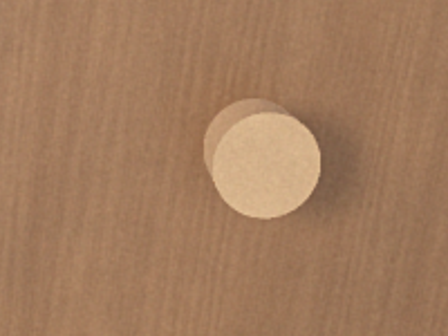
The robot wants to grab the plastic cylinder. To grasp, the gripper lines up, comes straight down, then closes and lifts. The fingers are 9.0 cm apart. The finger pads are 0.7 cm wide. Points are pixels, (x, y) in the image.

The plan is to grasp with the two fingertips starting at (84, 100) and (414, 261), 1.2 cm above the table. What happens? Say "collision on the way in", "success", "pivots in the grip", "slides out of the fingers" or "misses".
success
